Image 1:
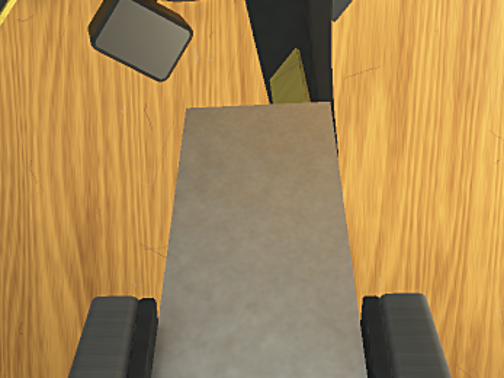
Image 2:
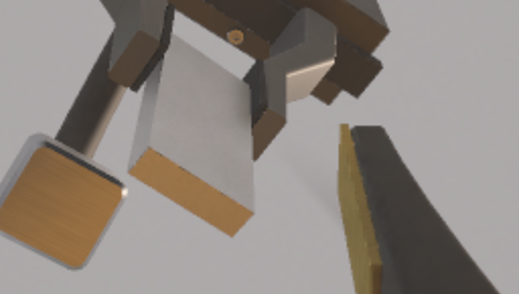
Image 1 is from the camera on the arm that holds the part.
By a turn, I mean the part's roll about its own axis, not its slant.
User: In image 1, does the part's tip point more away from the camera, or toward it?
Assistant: away

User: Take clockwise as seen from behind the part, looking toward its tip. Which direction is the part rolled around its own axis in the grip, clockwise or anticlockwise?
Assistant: anticlockwise

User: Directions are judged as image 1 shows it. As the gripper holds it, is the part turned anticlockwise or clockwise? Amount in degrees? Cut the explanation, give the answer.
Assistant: anticlockwise, 3°
